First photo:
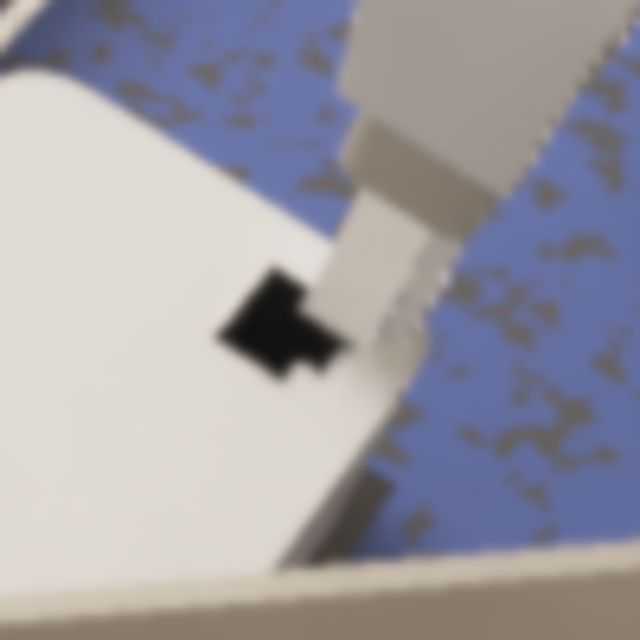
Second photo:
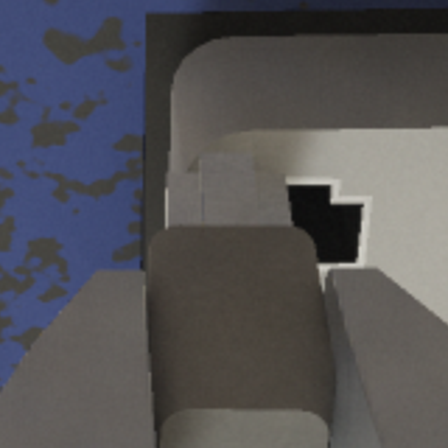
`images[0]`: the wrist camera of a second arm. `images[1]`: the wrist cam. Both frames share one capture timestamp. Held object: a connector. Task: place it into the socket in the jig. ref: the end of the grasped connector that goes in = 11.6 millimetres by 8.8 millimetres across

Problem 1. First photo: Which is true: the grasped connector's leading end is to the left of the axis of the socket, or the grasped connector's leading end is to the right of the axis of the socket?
right

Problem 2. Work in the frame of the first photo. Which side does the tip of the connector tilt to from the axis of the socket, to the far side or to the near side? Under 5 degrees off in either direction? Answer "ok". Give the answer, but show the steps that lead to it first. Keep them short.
If it were straight, the connector would be seen about 49° from end-on
It's seen about 51° from end-on
Its back end leans 51 - 49 = 2° to the far side, so its tip points to the near side
Final answer: ok

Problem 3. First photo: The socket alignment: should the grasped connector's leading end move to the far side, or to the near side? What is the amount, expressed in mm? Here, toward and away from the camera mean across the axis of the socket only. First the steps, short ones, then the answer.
The first photo: tip at [361, 296], socket at [277, 322]
The second photo: tip at [224, 200], socket at [300, 234]
Let g be the gap along the axis, d the offset away from the first photo's camera, and s the offset to the right in the first photo
s ≈ 5.3 mm
In the first photo it looks 5.1 mm out along the axis: 0.74 g + 0.67 d - 0.01 s = 5.1
In the second photo it looks -6.5 mm across the axis (right is positive): -0.99 d + 0.13 s = -6.5
Solving: g = 0.4 mm, d = 7.3 mm
Final answer: 7.3 mm to the near side

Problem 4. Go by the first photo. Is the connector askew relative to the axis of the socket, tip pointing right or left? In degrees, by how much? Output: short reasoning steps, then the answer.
Tip at [361, 296]
10 mm back along its center line: [405, 212]
If it were straight, that would be at [403, 215]
The difference has a component of 0.4 px right
At about 12.13 px/mm, that's 0.4 / 12.13 = 0.0 mm
Its back end leans asin(0.0 / 10) = 0° that way
Final answer: 0 degrees
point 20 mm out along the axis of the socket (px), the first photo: [361, 152]
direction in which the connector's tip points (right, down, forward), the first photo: [-0.35, 0.60, 0.72]
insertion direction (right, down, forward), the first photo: [-0.34, 0.57, 0.75]
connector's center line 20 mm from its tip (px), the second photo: [231, 313]
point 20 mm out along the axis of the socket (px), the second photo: [327, 348]
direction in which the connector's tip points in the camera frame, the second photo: [0.05, -0.57, 0.82]
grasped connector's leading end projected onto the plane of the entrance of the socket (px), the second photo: [223, 198]
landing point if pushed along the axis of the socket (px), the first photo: [359, 299]
